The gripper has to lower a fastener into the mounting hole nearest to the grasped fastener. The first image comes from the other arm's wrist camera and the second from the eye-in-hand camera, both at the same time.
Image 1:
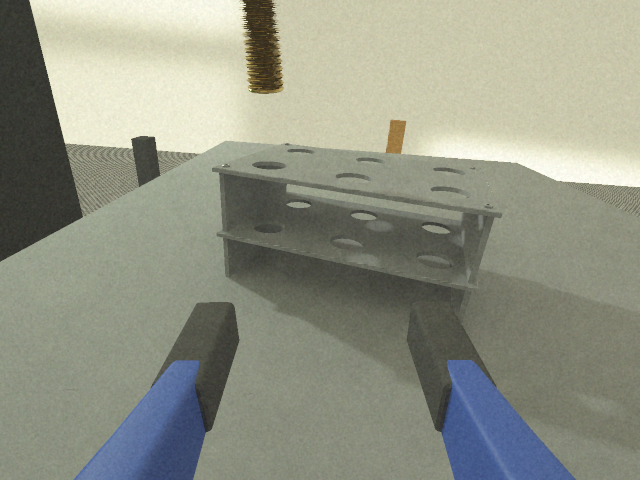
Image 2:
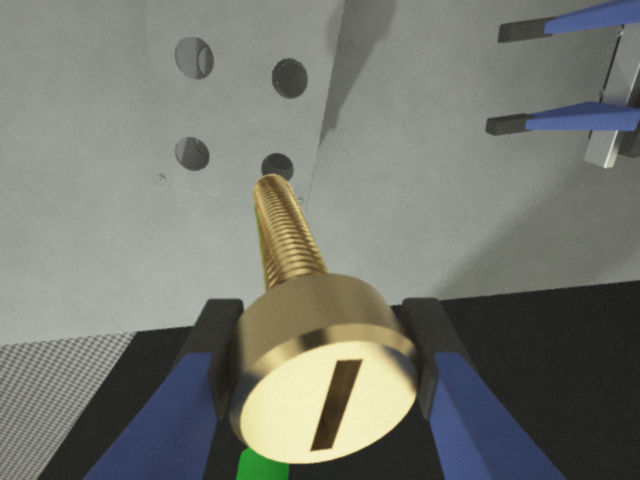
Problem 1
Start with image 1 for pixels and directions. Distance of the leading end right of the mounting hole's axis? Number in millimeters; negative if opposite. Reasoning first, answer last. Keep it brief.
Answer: Leading end at (266, 90), mounting hole at (269, 165)
Gap along the axis ≈ 40.7 mm
Pushed straight in, it lands at (266, 164)
Its miss has a component of 3.1 px left
Scale that way ≈ 1.7 px/mm
Offset = 3.1 / 1.7 = 1.8 mm
Answer: -1.8
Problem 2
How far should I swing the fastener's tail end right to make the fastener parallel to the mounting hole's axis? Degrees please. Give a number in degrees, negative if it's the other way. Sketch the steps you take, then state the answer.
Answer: Leading end at (266, 90)
30 mm back along its center line: (260, 24)
If it were straight, that would be at (266, 25)
The difference has a component of 5.7 px left
At about 2.04 px/mm, that's 5.7 / 2.04 = 2.8 mm
Its tail end leans asin(2.8 / 30) = 5° that way, so its leading end points right
Answer: 5
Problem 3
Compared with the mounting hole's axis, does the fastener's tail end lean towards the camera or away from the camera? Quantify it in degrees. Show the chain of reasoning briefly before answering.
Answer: If it were straight, the fastener would be seen about 88° from end-on
It's seen about 79° from end-on
Its tail end leans 88 - 79 = 9° towards the camera, so its leading end points away from the camera
Answer: Towards, 9°
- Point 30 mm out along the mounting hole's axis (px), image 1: (269, 111)
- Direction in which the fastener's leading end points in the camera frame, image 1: [0.00, 0.82, 0.57]
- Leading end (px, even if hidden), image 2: (272, 192)
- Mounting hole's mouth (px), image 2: (277, 169)
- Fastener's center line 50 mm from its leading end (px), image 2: (284, 236)
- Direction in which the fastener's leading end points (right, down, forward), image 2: [-0.23, -0.47, 0.86]
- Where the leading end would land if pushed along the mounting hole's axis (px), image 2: (277, 172)
